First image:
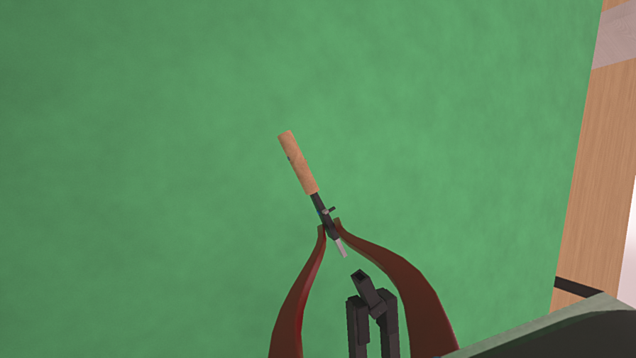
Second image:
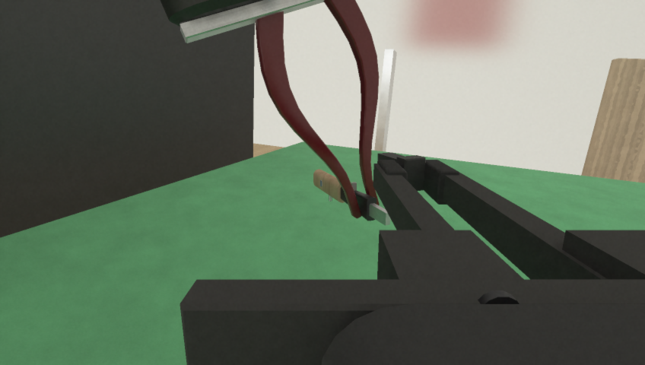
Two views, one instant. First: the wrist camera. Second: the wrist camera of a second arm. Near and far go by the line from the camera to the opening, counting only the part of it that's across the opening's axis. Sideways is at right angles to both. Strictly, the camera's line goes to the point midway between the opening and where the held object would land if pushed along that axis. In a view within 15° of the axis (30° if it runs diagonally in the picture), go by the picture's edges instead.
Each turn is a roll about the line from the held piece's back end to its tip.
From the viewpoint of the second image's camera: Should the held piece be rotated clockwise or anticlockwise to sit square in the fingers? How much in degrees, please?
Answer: anticlockwise, 20 degrees
